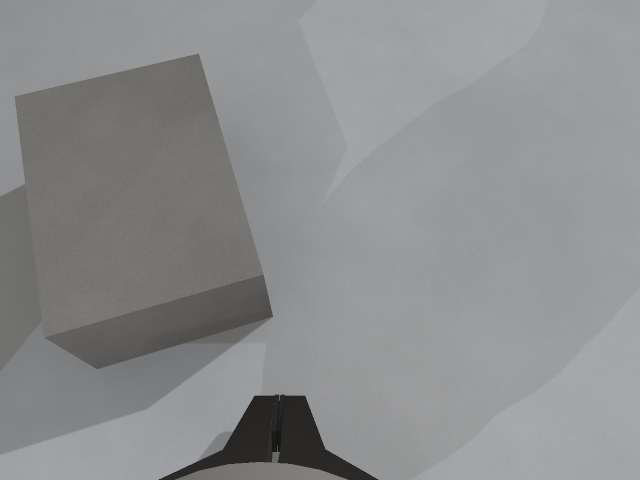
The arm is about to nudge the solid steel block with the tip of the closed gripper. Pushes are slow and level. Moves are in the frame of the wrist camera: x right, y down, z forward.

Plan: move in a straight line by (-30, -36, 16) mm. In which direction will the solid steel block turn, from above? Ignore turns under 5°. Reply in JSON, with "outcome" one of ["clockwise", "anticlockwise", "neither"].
{"outcome": "neither"}
